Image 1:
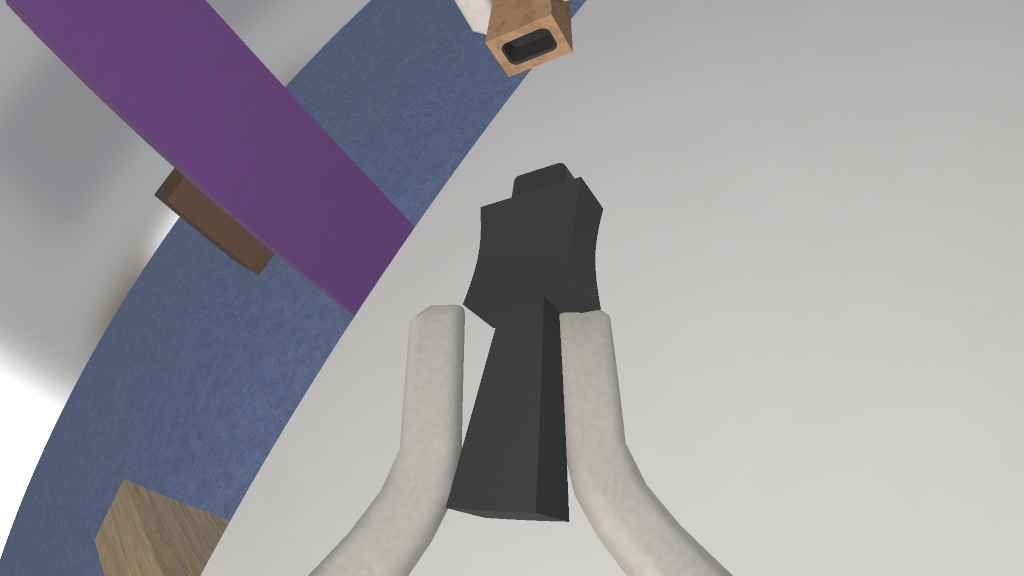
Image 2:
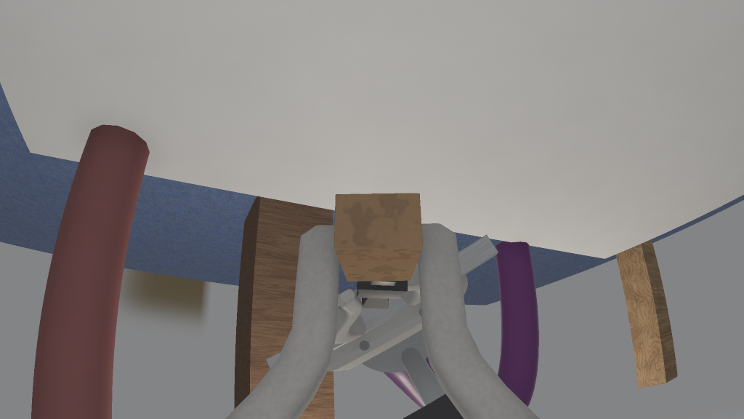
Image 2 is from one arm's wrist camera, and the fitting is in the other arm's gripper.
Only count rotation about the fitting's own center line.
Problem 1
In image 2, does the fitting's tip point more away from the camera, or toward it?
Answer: Toward

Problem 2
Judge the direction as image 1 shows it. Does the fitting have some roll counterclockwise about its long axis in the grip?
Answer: Yes

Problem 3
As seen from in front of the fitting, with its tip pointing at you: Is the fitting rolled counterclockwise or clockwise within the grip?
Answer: Clockwise
